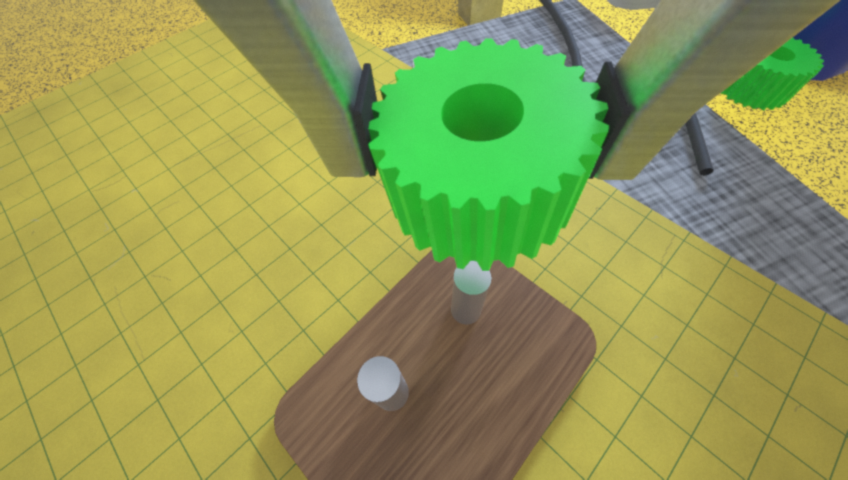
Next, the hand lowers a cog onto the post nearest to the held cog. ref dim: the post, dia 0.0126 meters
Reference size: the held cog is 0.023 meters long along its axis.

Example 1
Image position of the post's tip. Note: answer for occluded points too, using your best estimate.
(472, 277)
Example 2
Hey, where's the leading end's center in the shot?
(479, 188)
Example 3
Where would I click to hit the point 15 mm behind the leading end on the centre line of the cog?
(481, 142)
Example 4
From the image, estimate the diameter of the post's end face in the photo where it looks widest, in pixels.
38
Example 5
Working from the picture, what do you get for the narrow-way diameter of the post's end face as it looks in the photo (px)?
34
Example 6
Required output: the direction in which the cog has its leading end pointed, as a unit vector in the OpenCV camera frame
[0.12, 0.47, 0.87]
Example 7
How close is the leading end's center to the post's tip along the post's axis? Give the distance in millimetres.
44 mm
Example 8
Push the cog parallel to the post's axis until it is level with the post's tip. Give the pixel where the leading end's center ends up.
(466, 270)
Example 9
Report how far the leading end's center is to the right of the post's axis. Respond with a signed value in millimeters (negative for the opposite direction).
-2
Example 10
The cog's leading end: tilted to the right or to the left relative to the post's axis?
right
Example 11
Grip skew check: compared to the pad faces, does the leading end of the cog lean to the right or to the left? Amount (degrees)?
5 degrees right
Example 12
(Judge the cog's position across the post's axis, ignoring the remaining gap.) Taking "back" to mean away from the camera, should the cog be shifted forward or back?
forward
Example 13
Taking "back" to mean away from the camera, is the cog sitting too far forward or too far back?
too far back
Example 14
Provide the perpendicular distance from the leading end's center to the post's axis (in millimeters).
3
